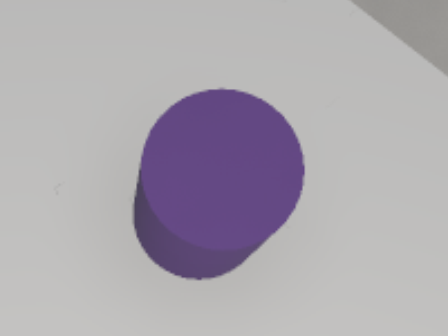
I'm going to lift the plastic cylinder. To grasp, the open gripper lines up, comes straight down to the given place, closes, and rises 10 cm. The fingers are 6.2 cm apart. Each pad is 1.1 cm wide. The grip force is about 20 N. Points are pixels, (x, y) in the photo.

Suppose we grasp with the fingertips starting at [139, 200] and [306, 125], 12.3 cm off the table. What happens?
The fingers miss it, and close on air.
